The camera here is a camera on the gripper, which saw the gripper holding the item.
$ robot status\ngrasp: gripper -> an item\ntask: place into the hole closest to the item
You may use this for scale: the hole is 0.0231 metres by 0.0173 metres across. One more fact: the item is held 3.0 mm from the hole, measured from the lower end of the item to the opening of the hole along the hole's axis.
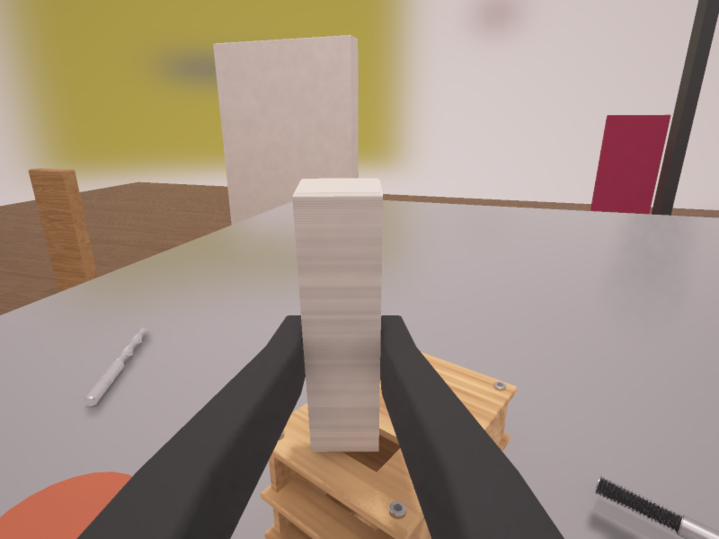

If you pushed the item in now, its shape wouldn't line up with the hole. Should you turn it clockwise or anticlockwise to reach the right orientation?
Turn it clockwise.

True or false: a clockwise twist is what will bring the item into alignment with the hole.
True

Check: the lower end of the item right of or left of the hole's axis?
left

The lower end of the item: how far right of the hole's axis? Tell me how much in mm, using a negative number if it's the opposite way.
-6.4

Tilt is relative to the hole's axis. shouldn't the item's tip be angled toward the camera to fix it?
yes

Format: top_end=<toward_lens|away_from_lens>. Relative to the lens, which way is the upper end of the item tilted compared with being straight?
top_end=toward_lens
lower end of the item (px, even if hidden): [345, 434]
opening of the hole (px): [364, 441]
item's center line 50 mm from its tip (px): [342, 307]
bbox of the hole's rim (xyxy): [322, 415, 406, 472]
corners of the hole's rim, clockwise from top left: [322, 440], [354, 415], [406, 441], [376, 472]
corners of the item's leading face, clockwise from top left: [317, 418], [374, 418], [376, 451], [313, 451]
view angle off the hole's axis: 49°
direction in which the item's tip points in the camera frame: [0.01, 0.91, 0.42]
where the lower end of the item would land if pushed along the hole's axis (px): [345, 441]
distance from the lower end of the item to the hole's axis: 6.4 mm
